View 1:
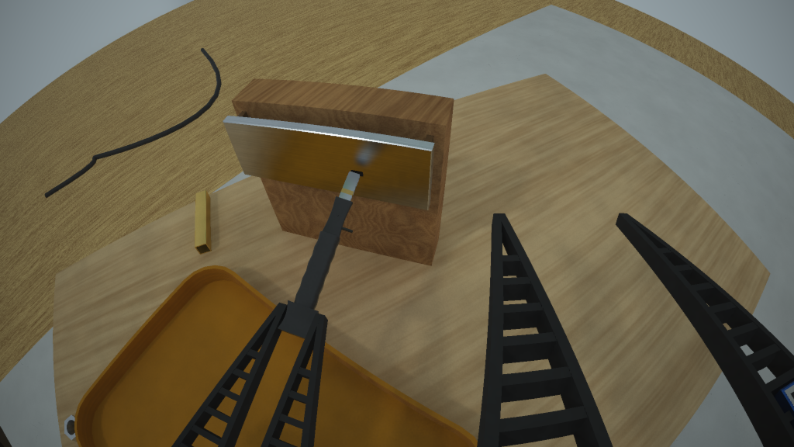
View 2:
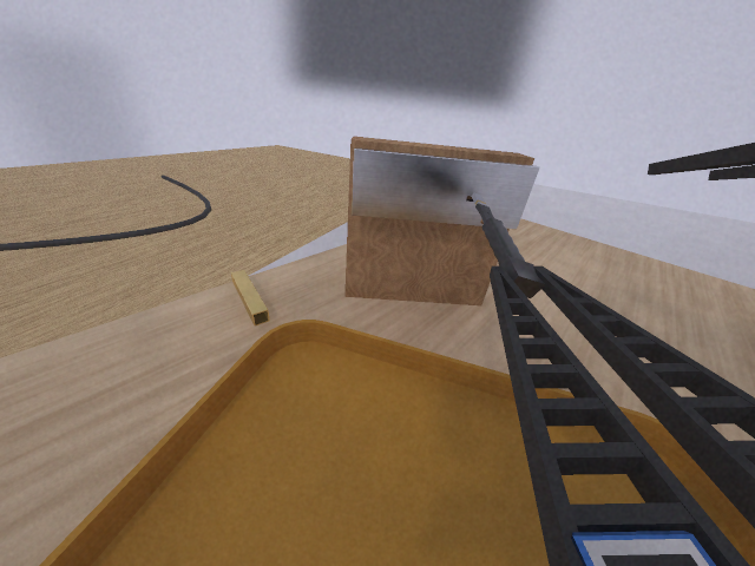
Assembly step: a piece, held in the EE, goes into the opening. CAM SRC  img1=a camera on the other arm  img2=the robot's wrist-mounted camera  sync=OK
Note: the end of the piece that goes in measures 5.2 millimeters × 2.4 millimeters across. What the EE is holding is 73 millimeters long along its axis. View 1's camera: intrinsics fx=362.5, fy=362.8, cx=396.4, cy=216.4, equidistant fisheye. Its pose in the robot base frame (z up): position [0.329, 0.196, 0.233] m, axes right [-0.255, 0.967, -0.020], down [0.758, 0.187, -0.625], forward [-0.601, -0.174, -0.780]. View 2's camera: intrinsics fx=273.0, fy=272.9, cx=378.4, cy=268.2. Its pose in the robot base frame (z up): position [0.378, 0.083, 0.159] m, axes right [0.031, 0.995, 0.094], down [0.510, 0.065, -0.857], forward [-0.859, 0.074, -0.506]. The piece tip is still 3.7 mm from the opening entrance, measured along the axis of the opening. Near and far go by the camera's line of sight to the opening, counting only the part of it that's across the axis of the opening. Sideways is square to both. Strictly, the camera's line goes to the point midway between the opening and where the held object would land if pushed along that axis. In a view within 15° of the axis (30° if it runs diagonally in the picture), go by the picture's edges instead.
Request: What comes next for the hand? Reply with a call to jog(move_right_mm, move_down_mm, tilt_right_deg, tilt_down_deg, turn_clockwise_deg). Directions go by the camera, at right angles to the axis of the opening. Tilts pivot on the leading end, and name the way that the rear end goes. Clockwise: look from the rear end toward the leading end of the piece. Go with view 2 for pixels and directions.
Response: jog(-0.9, 3.2, 2, -11, -15)
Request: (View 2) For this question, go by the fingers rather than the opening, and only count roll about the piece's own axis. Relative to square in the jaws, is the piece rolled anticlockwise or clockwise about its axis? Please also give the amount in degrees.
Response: Unclear from this view: somewhere between 33.0 degrees clockwise and 5.0 degrees clockwise. A closer look or another angle would help.
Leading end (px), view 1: [354, 173]
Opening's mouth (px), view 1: [357, 173]
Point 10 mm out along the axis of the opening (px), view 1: [349, 188]
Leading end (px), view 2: [476, 195]
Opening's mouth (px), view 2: [471, 198]
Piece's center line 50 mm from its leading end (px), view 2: [504, 249]
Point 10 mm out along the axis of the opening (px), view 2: [477, 204]
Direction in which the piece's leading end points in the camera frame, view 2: [0.02, -0.67, 0.74]
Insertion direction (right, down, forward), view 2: [-0.01, -0.51, 0.86]
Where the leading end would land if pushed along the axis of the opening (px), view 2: [474, 193]
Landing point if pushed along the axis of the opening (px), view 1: [357, 168]
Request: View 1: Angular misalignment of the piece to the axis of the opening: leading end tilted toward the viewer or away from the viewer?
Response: Toward
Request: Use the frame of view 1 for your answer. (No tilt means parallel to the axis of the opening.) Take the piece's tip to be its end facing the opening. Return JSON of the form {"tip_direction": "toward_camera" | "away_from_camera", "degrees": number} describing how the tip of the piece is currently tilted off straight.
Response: {"tip_direction": "toward_camera", "degrees": 10.8}
